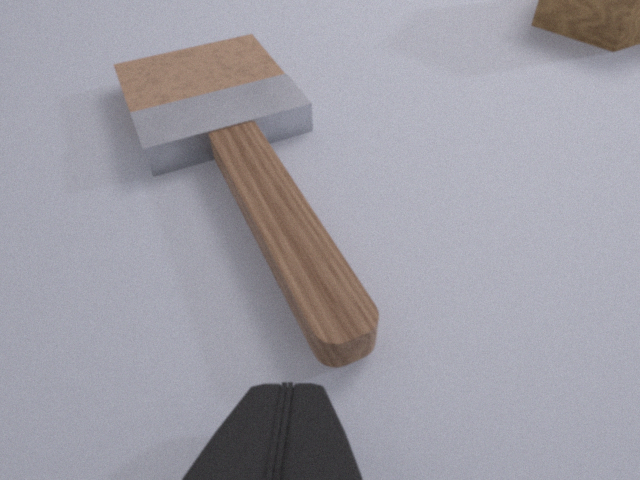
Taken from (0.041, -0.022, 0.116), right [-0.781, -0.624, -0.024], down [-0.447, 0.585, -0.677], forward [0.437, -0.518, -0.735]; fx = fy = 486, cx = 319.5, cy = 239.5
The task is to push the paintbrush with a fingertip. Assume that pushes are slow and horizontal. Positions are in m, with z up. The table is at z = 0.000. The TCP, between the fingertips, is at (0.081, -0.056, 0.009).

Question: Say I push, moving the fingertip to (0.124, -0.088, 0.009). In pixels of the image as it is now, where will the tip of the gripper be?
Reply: (251, 230)

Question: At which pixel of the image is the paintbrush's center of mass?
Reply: (228, 130)

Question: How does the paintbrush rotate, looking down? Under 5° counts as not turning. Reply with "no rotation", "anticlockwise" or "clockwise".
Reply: no rotation
